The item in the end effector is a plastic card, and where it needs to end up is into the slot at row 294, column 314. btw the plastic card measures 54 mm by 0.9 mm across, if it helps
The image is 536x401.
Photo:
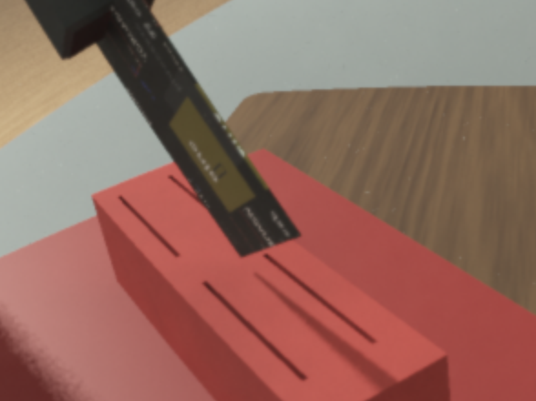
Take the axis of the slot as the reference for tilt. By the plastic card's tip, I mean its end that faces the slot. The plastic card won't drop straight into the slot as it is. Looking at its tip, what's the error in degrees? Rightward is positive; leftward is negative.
+25°
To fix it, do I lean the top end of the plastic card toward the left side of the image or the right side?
Right side
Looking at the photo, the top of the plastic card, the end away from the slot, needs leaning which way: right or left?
right
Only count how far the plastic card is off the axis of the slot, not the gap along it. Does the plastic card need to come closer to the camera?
No.
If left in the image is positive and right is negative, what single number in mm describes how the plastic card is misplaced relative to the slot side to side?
+9.5 mm
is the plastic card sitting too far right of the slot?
no
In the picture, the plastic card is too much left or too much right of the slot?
Too much left
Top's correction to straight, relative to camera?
25° toward the camera.
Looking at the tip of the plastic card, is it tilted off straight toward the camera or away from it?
Toward
